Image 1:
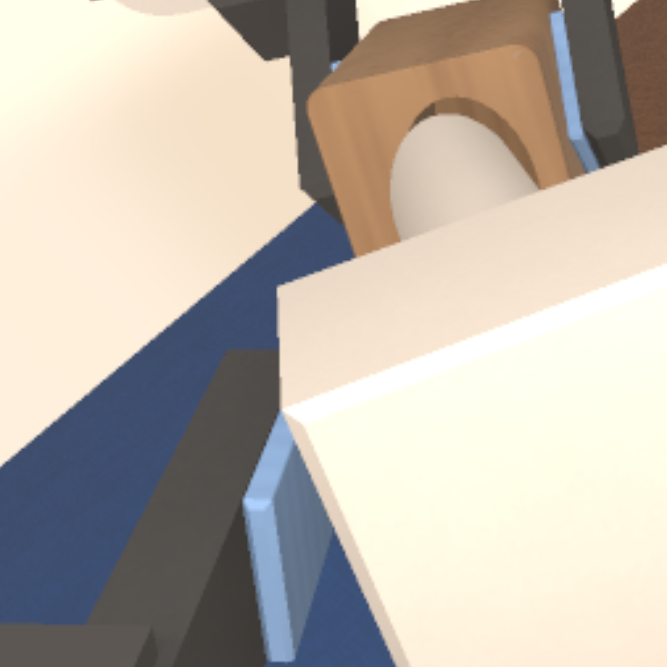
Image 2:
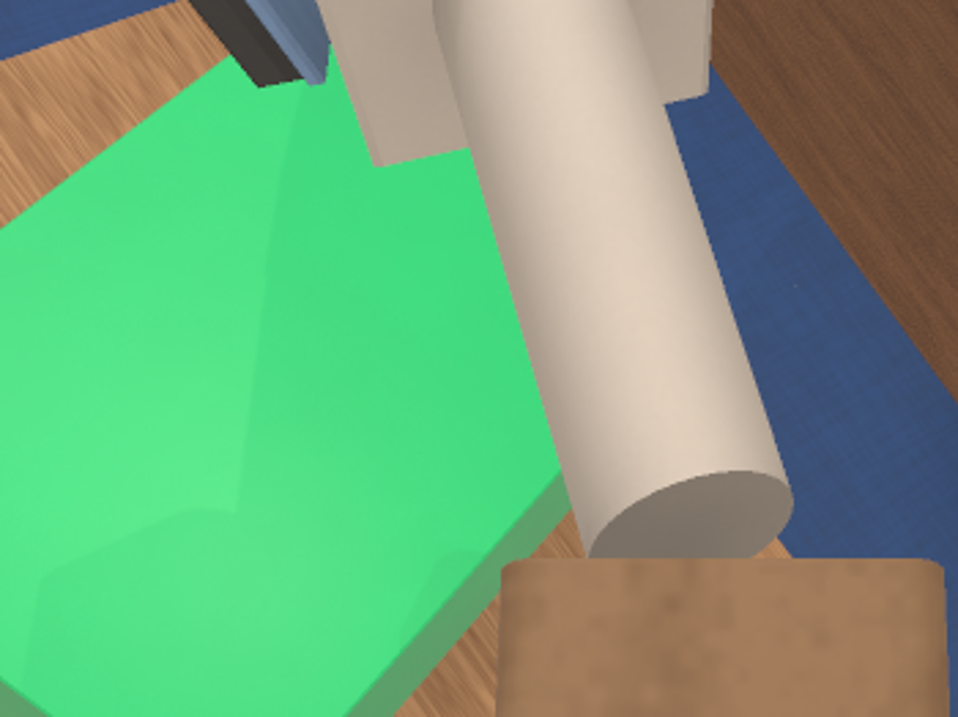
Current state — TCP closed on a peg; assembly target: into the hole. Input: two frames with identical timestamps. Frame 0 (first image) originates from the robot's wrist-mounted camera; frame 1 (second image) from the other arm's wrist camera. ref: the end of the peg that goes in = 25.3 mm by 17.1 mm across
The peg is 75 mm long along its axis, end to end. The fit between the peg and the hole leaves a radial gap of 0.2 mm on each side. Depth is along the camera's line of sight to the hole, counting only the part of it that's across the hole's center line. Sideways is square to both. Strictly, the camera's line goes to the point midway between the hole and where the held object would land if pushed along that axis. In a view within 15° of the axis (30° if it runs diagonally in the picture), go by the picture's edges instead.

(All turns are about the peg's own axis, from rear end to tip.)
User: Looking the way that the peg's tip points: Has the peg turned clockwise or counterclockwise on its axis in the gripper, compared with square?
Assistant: counterclockwise
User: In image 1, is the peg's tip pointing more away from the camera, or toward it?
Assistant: away
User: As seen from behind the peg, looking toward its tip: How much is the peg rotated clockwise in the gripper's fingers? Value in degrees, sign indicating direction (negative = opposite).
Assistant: -17
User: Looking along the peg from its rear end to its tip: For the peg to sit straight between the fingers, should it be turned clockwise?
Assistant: yes
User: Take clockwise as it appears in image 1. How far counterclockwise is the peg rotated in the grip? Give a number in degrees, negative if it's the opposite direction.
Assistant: 17
